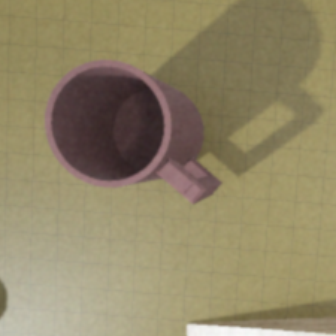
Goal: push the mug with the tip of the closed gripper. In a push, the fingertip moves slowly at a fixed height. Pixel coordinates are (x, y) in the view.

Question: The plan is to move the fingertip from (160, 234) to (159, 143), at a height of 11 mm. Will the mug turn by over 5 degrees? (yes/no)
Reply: no
